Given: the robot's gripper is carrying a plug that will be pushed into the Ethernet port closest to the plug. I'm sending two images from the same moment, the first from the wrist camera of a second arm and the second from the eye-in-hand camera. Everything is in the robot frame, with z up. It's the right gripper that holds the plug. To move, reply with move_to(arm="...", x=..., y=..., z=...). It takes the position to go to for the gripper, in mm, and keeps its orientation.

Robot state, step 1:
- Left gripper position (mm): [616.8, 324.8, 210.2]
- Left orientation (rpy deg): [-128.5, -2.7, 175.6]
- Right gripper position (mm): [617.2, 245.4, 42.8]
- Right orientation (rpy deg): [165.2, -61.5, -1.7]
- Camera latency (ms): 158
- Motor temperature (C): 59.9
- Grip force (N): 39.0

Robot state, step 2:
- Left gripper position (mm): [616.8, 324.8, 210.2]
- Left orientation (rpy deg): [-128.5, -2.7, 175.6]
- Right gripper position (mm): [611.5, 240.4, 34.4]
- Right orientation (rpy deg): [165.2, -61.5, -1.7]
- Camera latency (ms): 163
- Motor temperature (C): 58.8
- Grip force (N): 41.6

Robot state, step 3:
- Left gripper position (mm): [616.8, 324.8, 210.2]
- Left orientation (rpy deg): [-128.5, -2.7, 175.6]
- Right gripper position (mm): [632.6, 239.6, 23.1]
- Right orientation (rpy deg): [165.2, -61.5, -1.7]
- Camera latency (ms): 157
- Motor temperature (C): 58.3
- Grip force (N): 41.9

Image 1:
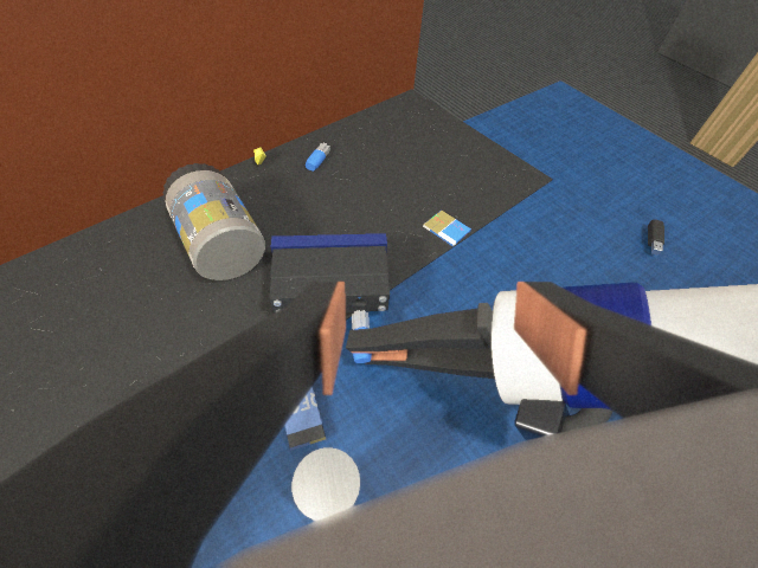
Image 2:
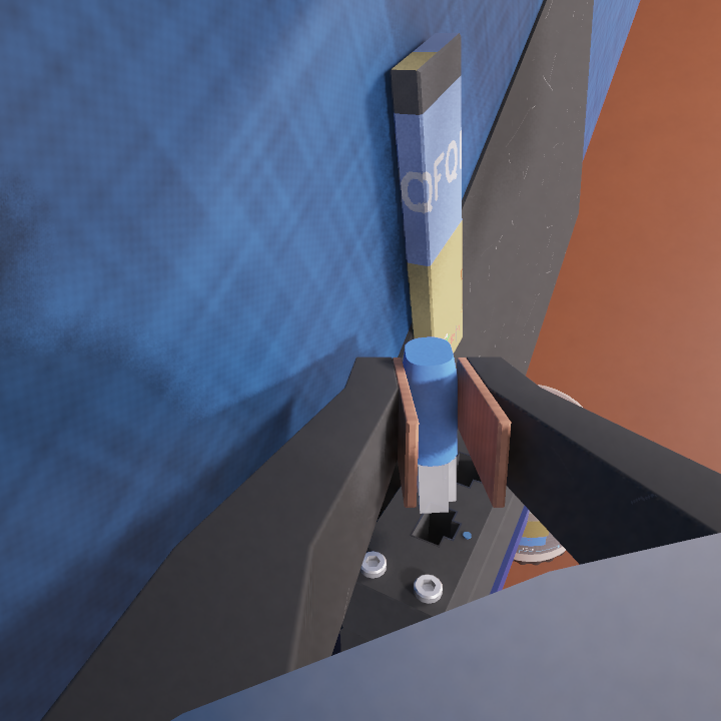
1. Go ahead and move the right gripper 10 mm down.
move_to(arm="right", x=632.6, y=239.6, z=13.1)
